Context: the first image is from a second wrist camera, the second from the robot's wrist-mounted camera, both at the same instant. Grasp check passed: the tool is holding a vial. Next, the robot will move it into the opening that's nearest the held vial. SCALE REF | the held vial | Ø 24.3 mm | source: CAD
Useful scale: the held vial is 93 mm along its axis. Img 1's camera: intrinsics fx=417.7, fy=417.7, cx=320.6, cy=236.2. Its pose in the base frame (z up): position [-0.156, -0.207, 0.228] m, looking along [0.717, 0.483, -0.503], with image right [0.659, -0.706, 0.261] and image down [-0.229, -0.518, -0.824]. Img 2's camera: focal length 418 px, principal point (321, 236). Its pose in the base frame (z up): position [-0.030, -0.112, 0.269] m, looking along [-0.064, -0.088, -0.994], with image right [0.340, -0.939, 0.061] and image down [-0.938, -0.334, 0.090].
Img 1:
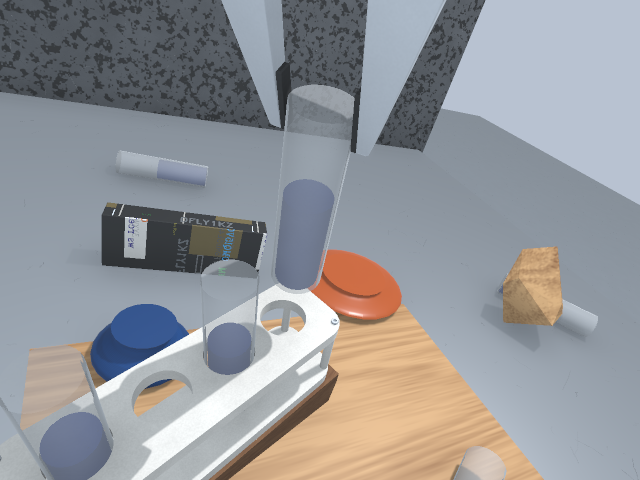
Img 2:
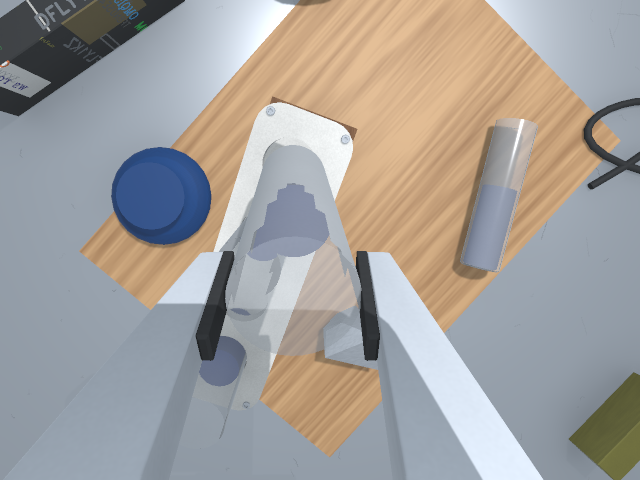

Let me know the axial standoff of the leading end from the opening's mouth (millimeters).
36
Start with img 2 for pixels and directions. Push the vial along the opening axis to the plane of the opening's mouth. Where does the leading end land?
(298, 168)
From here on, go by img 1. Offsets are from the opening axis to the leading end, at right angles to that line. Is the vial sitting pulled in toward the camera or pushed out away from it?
Pulled in toward the camera, 3 mm.
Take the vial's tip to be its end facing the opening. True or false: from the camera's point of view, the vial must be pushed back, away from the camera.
True
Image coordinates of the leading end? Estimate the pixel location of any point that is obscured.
(295, 274)
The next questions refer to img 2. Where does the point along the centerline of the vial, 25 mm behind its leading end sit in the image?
(293, 194)
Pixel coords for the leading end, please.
(293, 176)
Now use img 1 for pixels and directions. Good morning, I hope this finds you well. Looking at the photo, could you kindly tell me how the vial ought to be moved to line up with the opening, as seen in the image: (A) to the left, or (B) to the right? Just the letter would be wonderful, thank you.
A
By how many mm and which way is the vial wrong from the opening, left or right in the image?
3 mm right
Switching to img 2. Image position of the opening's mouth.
(289, 165)
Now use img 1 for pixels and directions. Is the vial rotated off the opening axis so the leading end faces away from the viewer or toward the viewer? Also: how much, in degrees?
8° away
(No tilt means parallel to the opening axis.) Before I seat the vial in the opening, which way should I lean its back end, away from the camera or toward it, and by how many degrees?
Away from the camera, by 8 degrees.
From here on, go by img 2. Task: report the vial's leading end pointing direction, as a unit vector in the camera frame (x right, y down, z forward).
[-0.06, -0.37, 0.93]
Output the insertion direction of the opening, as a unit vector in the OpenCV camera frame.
[0.00, -0.25, 0.97]
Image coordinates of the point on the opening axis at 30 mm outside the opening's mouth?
(283, 171)
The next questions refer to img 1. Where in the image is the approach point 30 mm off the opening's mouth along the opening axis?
(288, 278)
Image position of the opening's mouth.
(283, 317)
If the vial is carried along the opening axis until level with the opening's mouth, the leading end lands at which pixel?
(288, 322)
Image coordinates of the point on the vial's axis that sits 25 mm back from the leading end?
(301, 240)
